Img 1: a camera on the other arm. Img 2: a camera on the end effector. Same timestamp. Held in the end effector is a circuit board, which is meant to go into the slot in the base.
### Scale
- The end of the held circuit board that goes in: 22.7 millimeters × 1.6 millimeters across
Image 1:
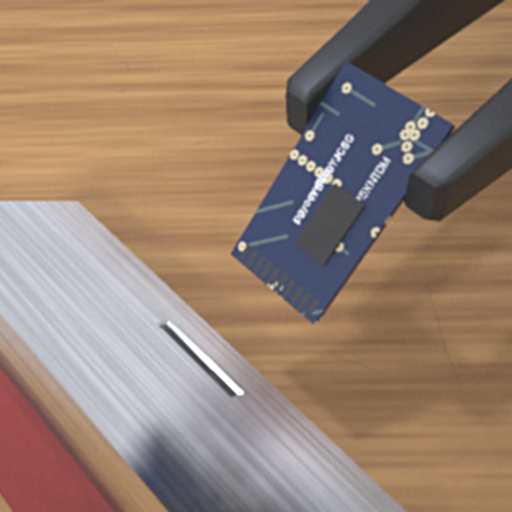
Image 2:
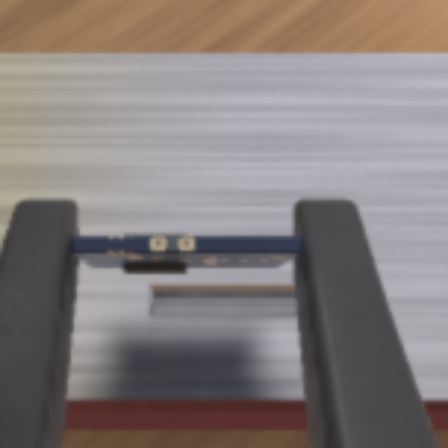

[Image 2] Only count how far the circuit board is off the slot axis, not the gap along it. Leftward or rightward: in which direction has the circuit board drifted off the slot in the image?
Leftward
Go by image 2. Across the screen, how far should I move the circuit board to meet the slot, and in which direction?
7.7 mm to the right
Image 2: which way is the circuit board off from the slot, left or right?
left
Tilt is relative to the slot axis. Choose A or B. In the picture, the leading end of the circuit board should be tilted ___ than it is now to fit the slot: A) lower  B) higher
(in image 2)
A
